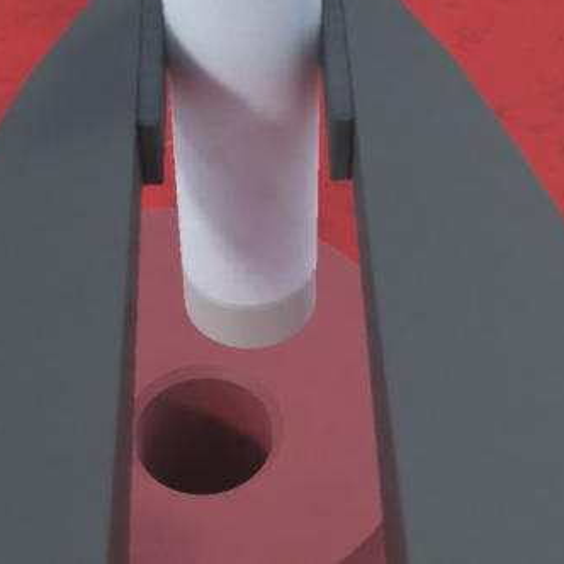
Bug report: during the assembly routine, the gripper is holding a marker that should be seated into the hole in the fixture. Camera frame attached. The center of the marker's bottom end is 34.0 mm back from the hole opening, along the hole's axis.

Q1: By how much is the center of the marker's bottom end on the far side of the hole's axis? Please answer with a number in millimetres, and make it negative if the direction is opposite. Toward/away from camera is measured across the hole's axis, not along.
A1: -4.0

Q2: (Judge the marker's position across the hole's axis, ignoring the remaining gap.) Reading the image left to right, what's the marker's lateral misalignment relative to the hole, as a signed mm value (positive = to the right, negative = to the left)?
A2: +7.3 mm

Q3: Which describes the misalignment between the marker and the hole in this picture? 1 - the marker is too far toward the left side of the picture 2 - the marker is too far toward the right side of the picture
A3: 2
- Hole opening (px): (203, 428)
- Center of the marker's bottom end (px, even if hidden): (250, 300)
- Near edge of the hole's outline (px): (205, 489)
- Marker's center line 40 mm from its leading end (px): (244, 76)
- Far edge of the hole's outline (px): (201, 372)
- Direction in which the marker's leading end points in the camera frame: [0.02, 0.73, 0.69]
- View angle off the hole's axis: 35 degrees
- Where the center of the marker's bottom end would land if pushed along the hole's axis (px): (254, 449)
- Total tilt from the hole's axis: 0 degrees
